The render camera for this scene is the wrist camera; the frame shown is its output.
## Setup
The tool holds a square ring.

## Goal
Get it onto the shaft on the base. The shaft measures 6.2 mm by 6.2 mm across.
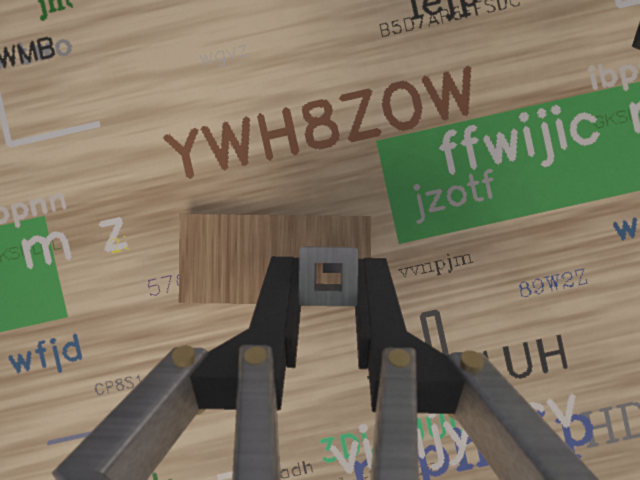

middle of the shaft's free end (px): [332, 262]
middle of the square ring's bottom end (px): [328, 271]
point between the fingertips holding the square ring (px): [328, 272]
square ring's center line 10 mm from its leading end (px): [328, 274]
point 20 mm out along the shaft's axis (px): [333, 267]
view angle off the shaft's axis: 4°
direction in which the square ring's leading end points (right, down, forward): [0.01, -0.01, 1.00]
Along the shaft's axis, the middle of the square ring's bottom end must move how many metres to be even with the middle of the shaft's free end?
Hard to tell when looking along the axis: probably 0.0000 to 0.0140 m. A look from the side would settle it.
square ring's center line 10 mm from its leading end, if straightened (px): [328, 274]
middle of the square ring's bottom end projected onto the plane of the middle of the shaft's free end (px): [328, 270]
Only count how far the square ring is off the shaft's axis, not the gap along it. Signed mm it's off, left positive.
1.3 mm
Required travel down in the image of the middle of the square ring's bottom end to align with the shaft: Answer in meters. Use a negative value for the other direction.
-0.0024
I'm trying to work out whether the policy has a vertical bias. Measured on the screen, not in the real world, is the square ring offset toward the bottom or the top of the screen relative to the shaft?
Bottom
